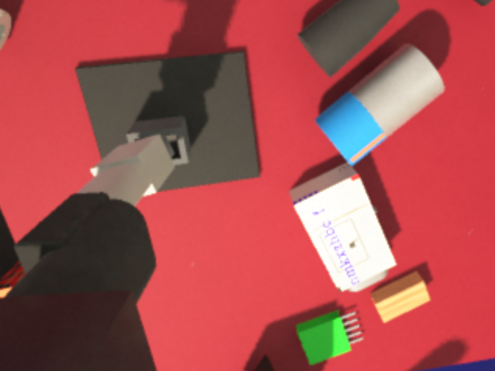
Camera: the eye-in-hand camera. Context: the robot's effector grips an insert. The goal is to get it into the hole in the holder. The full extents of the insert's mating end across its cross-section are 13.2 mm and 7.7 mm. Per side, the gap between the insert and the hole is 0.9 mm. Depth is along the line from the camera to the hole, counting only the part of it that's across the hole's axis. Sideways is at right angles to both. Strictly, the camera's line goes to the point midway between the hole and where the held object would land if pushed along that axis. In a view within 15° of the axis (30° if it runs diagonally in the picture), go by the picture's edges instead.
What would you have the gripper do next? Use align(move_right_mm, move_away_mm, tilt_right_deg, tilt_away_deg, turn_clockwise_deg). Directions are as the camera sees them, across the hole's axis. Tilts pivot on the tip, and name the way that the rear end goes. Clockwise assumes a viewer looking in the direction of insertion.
align(1.3, 1.1, 10, -7, 13)
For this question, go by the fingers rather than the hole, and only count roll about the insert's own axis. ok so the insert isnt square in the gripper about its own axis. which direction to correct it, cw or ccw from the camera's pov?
cw
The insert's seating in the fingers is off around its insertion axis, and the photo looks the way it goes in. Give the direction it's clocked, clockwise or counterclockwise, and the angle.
counterclockwise, 13°
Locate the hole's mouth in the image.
(158, 149)
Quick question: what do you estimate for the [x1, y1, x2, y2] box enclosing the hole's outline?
[134, 134, 180, 163]
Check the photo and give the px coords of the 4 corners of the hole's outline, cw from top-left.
(134, 139), (175, 134), (180, 158), (140, 163)
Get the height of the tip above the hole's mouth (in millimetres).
4 mm
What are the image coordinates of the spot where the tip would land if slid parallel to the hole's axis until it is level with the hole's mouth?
(155, 145)
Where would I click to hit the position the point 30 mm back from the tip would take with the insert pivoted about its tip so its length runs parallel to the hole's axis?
(141, 179)
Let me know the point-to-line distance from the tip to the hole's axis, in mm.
2 mm
